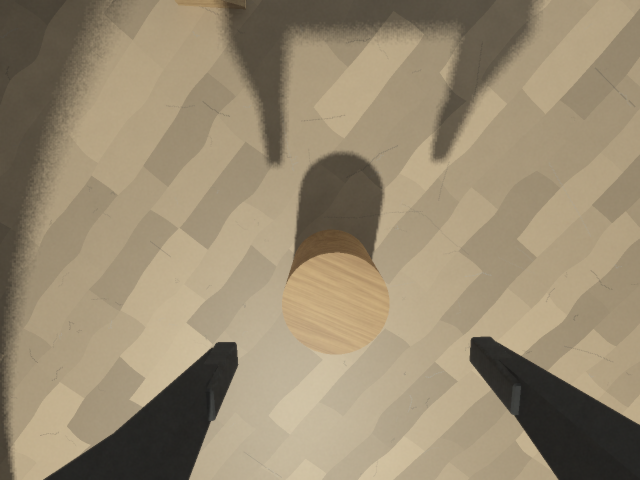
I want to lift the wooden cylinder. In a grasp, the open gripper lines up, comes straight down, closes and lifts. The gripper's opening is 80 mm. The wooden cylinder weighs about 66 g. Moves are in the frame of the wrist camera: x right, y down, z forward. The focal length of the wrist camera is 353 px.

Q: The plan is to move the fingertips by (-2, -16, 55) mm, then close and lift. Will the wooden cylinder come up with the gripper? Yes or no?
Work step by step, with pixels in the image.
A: Open fingertips: (259, 287) and (419, 284)
Their height above the table: 40 mm
Way in: clear.
The fingers overlap it by 22 mm from their tips.
Width at the pads: 46 mm
Once gripped, the pads press on it head-on.
Weight: about 66 g
Center of mass: (333, 283), 2 mm horizontally from the middle of where it's gripped
The pads can hold that.
Answer: Yes

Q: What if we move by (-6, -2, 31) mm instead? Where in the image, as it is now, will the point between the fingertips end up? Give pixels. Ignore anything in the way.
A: (333, 324)

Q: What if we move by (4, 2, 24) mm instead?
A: (357, 337)
